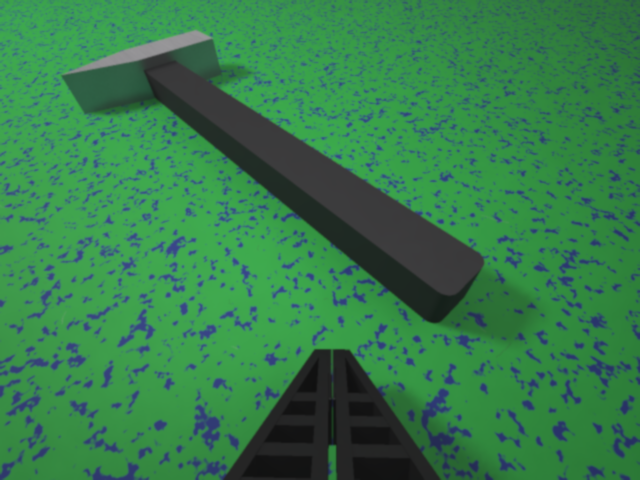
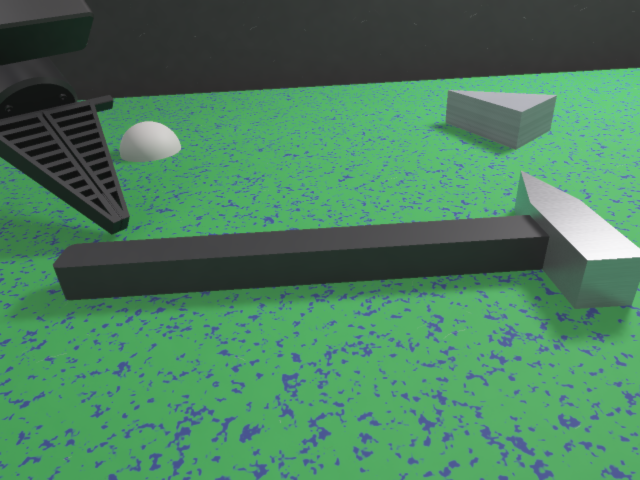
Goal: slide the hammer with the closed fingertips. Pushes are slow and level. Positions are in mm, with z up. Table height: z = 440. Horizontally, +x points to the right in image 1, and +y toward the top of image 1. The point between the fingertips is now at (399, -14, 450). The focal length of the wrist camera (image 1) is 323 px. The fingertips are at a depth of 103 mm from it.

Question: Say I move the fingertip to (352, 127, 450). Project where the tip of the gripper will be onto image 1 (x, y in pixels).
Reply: (247, 131)

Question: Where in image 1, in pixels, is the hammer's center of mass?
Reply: (170, 76)

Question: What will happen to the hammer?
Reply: It slides, and turns counterclockwise by about 10° (seen from above).
